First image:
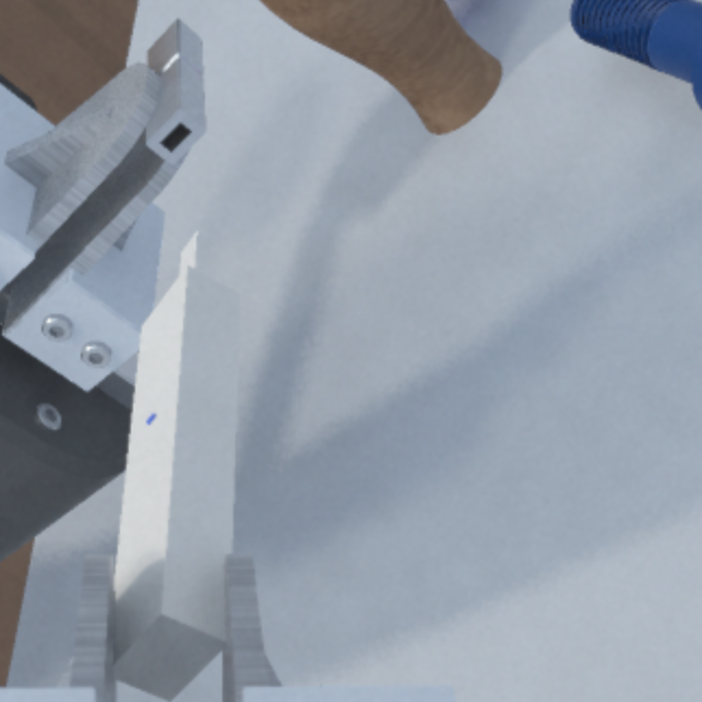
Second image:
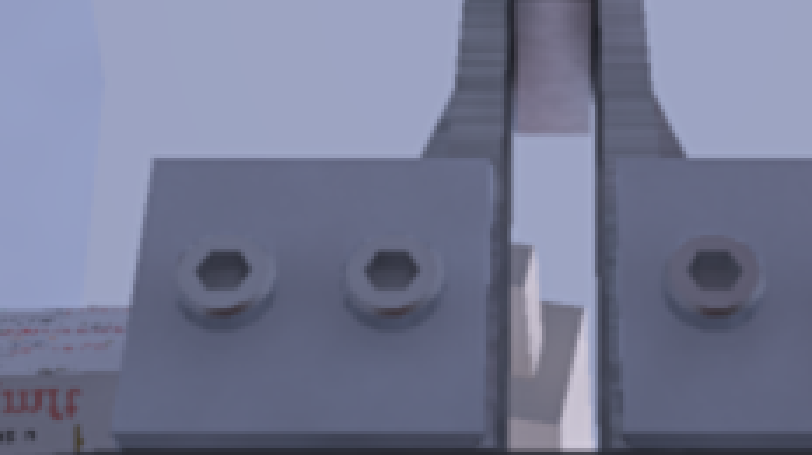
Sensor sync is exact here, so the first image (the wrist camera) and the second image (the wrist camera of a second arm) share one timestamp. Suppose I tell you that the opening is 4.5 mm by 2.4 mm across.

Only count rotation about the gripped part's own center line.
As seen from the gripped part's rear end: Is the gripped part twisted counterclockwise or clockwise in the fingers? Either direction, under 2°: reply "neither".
clockwise
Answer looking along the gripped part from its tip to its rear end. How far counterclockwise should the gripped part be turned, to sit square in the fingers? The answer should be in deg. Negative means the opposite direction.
-31
